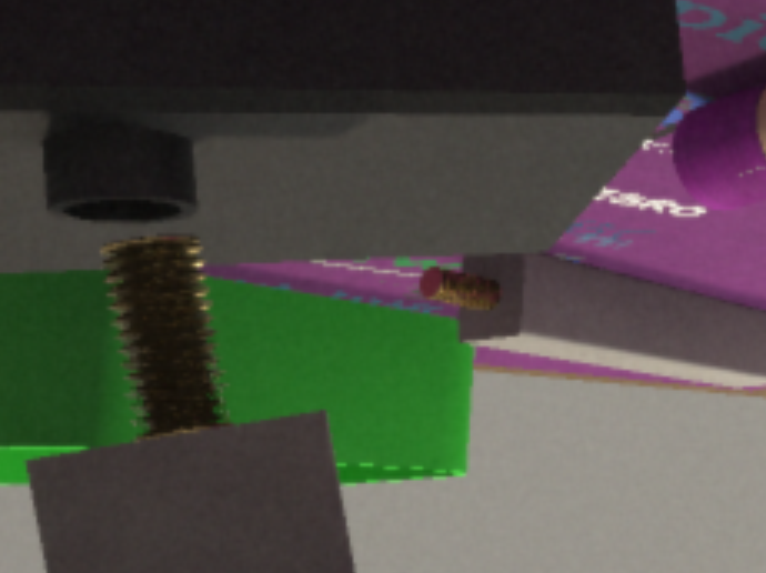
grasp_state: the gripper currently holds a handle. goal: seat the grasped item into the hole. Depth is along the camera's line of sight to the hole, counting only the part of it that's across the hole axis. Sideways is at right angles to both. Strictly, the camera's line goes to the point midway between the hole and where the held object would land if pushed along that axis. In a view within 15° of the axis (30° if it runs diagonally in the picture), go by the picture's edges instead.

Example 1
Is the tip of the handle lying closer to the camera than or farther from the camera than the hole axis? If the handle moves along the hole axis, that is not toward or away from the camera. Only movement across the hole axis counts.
Farther

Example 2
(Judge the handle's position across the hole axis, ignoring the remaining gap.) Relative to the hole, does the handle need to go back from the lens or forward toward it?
Forward toward the lens, 3.0 mm.

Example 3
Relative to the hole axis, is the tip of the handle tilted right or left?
Left

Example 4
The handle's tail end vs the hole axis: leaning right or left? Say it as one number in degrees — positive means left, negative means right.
-5
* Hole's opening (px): (124, 211)
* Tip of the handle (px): (150, 242)
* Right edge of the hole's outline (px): (181, 210)
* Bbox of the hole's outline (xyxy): [64, 199, 181, 222]
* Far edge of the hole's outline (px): (125, 222)
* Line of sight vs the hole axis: 77 degrees
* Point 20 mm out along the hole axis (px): (140, 439)
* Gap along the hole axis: 2.2 mm
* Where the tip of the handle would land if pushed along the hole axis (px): (148, 218)
